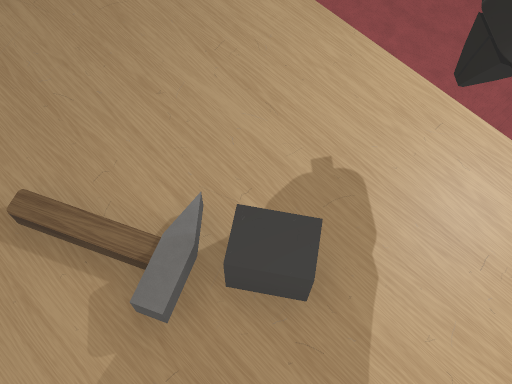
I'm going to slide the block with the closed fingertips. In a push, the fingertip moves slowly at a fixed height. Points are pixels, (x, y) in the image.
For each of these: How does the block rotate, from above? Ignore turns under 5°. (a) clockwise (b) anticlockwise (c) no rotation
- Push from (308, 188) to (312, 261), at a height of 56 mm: a
